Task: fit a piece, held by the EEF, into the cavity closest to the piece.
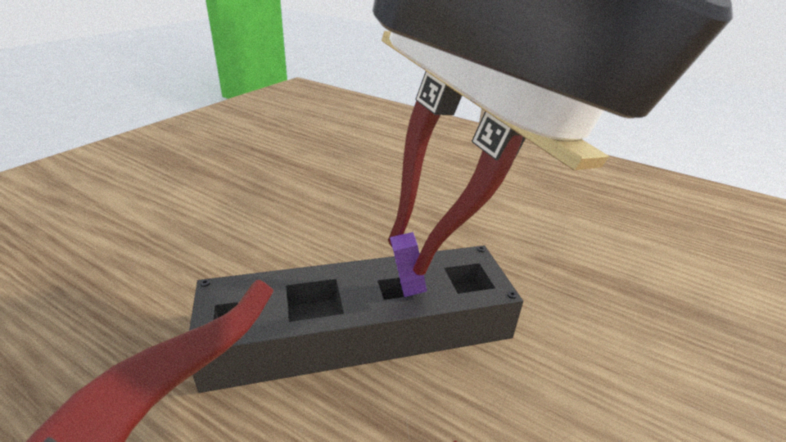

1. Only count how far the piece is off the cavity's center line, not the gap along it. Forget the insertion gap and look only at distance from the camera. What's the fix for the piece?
Move it away from the camera.
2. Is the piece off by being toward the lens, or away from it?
Toward the lens, 2 mm.
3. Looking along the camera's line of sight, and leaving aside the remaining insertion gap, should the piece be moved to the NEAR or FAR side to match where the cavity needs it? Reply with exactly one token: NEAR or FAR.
FAR
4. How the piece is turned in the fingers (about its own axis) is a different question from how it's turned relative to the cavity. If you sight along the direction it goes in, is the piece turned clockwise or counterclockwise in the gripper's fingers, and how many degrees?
Clockwise, 25 degrees
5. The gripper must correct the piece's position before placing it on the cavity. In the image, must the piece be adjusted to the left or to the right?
To the left
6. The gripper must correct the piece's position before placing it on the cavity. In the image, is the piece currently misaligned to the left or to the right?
To the right
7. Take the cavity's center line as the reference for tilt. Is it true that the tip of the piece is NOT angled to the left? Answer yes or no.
yes
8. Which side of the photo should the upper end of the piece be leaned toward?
The right.
